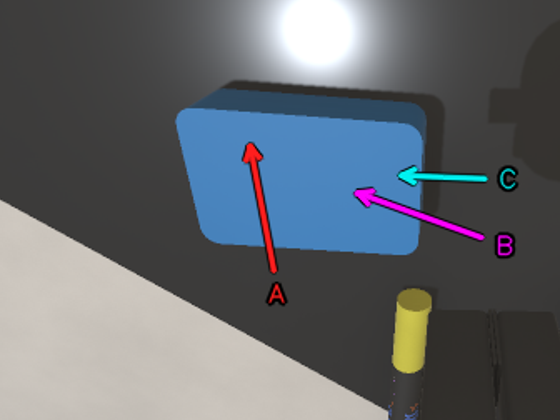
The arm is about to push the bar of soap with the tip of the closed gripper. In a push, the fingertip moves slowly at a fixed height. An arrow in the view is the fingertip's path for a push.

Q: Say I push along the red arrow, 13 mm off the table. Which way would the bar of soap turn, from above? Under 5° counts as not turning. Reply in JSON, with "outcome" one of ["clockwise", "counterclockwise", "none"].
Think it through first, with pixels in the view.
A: The push goes from (273, 270) to (250, 146).
In the view, it goes mostly up.
The center of mass is at (314, 173).
The push's line passes left of the center of mass.
Pushing up, left of the center of mass, turns it clockwise.
Answer: {"outcome": "clockwise"}
